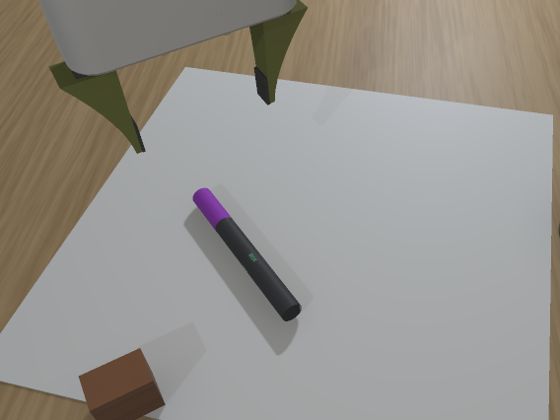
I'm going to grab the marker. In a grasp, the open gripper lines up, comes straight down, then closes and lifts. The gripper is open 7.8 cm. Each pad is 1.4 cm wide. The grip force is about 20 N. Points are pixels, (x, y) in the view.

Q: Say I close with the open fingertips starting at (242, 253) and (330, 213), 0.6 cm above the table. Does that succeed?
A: No.
